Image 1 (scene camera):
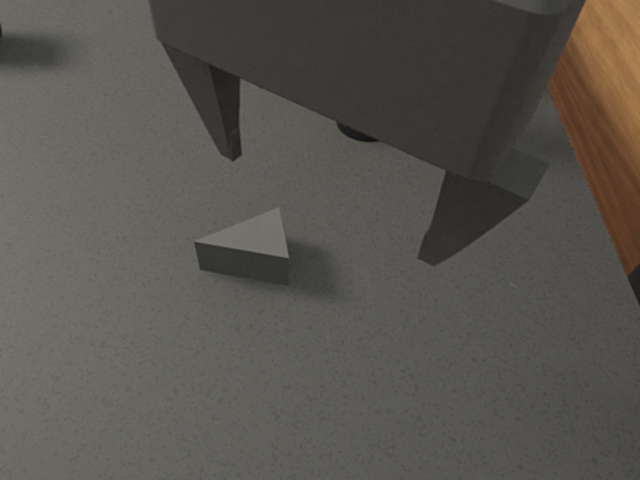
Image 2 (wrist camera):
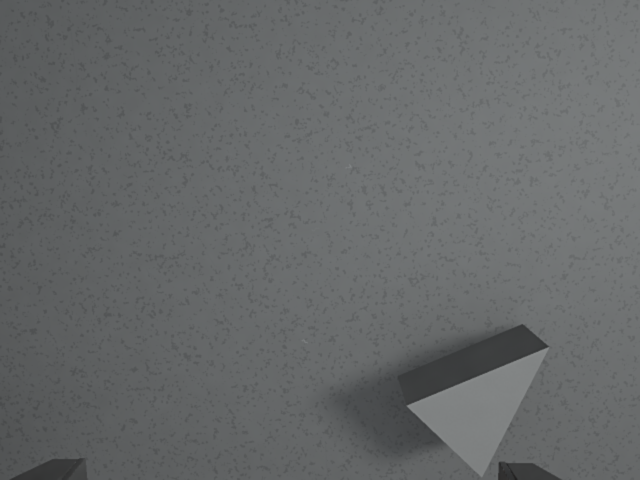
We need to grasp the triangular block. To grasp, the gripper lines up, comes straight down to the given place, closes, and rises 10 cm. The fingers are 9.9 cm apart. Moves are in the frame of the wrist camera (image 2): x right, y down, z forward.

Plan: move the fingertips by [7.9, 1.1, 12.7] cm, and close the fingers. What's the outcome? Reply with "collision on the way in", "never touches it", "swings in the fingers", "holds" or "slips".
holds
